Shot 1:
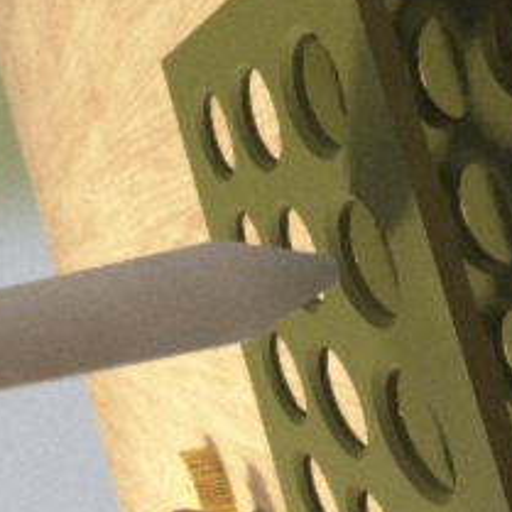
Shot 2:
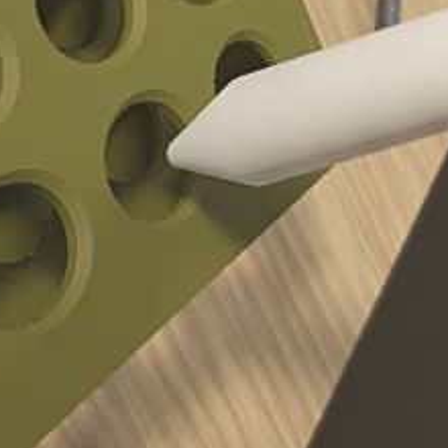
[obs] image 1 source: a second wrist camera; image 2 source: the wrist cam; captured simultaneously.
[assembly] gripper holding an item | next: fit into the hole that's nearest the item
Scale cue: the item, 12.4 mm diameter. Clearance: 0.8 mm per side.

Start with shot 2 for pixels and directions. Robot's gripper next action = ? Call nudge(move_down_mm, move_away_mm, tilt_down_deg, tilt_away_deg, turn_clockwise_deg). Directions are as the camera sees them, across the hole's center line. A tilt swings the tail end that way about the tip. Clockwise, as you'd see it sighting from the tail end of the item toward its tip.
nudge(-0.2, 0.2, 0, 0, 0)

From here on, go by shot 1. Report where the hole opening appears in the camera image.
(359, 260)

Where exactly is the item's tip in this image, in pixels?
(334, 268)

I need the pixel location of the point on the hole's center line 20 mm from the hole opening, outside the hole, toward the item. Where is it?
(178, 300)

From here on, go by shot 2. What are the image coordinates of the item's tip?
(177, 154)

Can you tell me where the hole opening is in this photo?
(159, 157)

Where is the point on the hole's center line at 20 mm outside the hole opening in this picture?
(297, 115)

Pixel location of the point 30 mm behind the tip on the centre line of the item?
(392, 86)

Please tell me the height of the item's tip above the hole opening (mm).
2.8 mm

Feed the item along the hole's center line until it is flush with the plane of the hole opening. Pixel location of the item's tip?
(158, 159)

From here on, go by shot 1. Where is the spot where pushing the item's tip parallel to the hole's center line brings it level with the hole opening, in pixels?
(360, 262)
